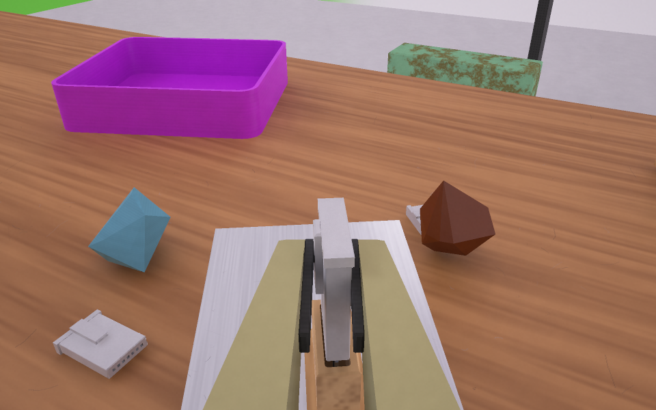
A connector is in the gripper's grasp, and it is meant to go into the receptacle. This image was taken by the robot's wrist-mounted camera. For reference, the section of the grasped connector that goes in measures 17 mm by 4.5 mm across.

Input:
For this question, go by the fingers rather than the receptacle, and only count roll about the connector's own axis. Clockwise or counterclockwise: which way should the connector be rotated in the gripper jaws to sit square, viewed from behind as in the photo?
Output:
Clockwise
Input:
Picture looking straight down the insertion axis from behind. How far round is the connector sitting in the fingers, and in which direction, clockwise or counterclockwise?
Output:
4° counterclockwise
